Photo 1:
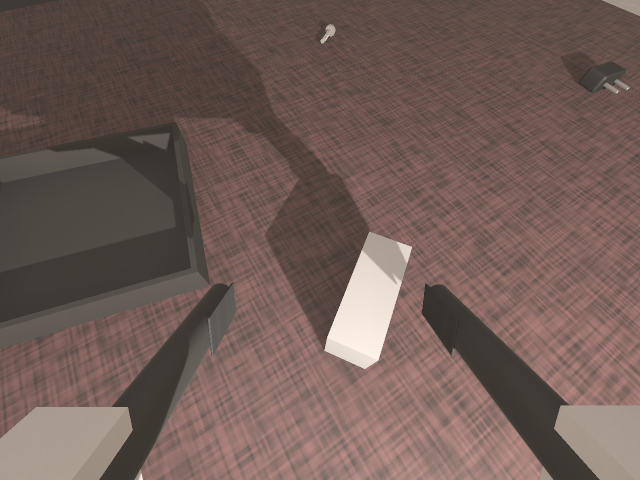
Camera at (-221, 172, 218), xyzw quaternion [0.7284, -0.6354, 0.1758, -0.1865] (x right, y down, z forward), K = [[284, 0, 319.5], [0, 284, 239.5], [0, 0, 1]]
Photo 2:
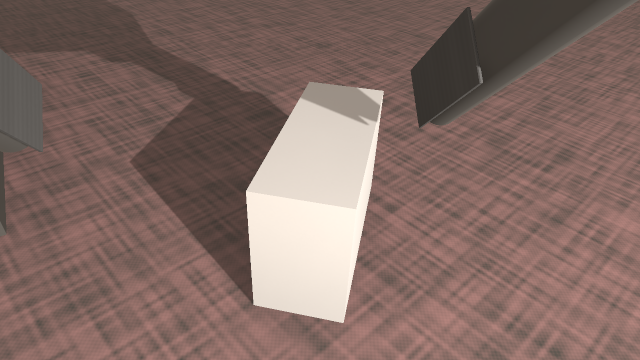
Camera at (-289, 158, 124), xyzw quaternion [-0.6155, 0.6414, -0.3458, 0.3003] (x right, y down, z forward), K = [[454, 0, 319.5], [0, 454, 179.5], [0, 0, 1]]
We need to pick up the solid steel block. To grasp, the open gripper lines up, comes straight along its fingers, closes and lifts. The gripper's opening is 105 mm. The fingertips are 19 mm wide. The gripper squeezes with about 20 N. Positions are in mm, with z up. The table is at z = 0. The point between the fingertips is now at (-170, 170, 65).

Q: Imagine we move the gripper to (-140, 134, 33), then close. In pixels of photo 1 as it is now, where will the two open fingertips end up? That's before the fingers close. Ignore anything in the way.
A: (308, 276) and (457, 277)

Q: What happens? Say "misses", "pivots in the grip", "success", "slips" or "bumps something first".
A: success

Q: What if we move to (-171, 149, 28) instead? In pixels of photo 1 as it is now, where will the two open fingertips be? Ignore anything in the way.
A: (279, 321) and (437, 321)

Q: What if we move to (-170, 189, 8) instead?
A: (229, 319) and (372, 319)
